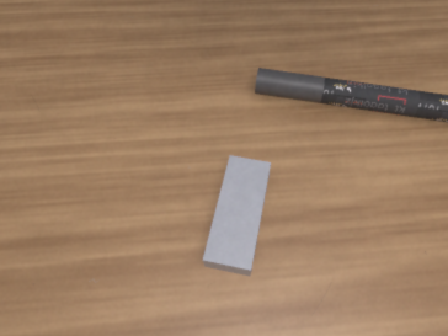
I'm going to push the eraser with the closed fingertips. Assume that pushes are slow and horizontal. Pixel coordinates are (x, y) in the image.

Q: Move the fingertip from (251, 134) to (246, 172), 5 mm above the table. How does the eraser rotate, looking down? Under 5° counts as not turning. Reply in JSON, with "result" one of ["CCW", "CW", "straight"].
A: {"result": "straight"}
